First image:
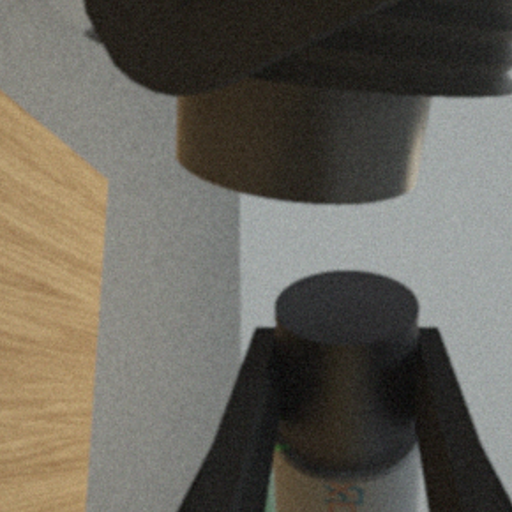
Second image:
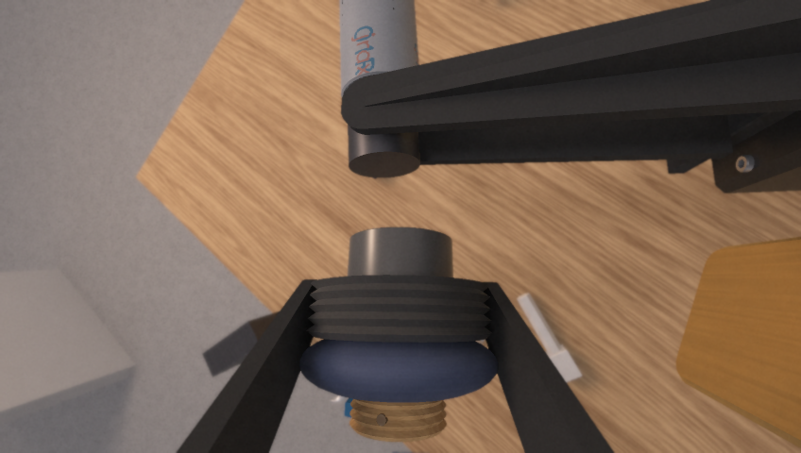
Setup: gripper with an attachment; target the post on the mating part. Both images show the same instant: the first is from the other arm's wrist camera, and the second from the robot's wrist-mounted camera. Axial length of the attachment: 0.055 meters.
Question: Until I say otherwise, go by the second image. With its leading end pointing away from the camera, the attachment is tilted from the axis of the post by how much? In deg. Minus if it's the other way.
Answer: 7
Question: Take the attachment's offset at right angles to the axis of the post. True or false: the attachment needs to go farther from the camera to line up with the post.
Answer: False
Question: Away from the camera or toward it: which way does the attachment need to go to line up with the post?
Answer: toward
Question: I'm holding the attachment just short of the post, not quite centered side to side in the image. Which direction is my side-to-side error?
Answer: Rightward.
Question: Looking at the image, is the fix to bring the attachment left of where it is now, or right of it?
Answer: The fix is to bring it left.
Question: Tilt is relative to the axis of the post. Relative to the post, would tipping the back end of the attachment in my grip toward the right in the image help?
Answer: Yes
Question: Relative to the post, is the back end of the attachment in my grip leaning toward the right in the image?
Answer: No
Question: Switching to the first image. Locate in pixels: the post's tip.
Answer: [346, 303]
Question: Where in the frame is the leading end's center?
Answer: [299, 163]
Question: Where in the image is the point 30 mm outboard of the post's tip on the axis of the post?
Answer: [346, 124]
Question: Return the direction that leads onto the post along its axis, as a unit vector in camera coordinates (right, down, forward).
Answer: [0.00, 0.91, 0.41]
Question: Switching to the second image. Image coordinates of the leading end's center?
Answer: [400, 241]
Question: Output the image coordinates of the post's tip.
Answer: [384, 166]
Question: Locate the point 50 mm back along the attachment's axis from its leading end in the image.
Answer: [398, 407]
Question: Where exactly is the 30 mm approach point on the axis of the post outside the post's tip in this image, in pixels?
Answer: [388, 255]
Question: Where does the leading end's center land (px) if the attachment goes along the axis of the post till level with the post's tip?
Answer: [397, 171]
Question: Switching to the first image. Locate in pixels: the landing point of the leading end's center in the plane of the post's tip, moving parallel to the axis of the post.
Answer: [304, 310]
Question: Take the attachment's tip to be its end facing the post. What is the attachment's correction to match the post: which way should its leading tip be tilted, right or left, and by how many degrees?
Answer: Right, 8 degrees
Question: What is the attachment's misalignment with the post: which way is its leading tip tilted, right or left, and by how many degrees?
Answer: Left, 8 degrees
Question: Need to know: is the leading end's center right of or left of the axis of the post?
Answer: left
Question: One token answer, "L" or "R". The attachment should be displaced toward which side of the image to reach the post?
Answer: R
